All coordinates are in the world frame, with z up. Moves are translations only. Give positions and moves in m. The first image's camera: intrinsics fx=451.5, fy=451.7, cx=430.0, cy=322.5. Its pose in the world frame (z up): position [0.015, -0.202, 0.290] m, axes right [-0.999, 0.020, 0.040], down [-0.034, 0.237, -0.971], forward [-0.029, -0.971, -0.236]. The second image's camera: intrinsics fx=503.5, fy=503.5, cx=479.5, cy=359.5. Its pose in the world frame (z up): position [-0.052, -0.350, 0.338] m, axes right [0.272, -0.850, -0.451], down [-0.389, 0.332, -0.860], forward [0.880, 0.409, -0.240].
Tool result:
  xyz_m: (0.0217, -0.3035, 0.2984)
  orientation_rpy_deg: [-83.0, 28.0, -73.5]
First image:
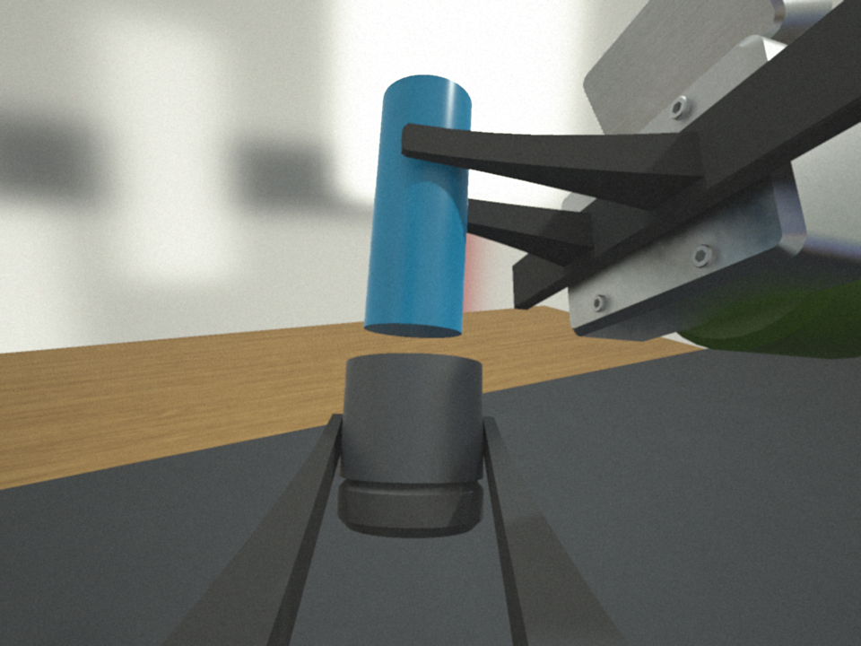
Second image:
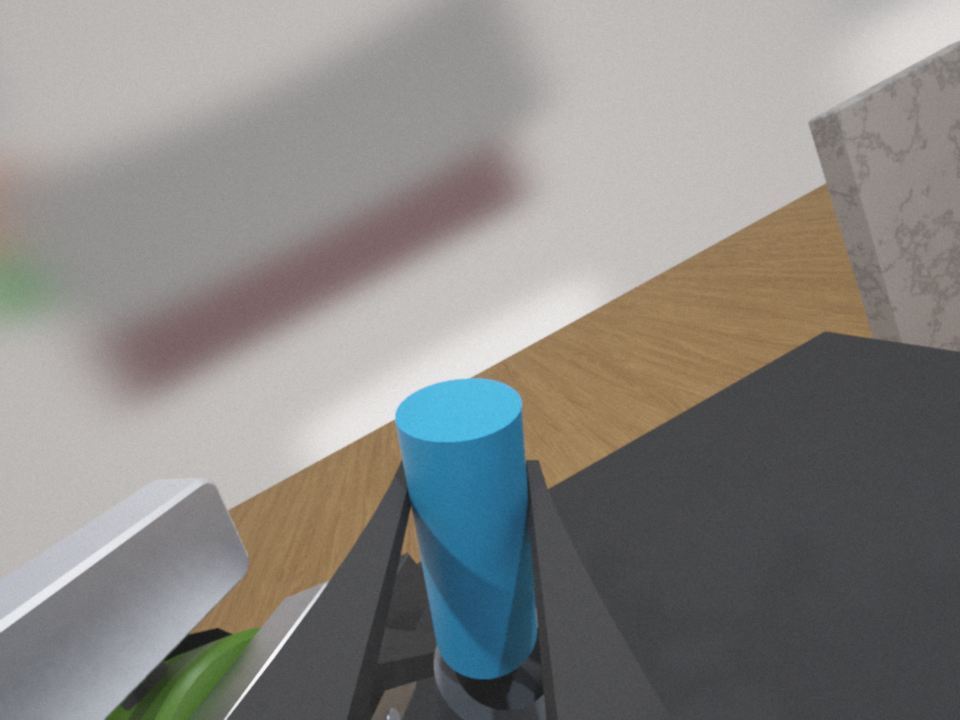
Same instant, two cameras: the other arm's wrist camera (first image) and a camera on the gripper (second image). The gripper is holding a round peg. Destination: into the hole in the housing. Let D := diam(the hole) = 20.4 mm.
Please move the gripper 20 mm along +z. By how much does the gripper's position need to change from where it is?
(0.0000, 0.0000, 0.0200)
